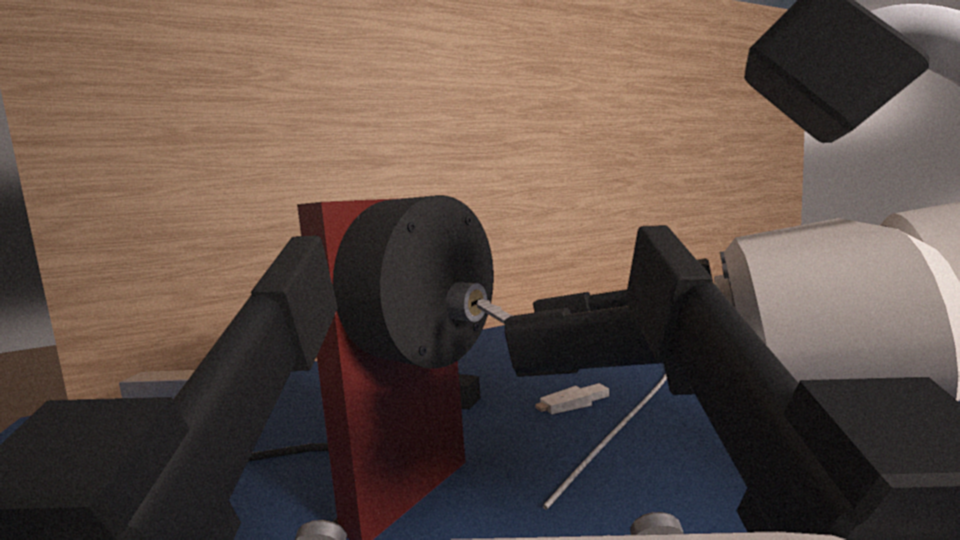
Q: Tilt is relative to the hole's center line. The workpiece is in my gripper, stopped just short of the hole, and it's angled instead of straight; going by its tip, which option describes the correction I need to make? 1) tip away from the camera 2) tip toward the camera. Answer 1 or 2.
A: 2
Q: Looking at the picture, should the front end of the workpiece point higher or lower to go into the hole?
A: lower
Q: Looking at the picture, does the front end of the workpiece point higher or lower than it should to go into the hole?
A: higher
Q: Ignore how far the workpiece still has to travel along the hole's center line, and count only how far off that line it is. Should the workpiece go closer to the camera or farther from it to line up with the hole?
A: Farther
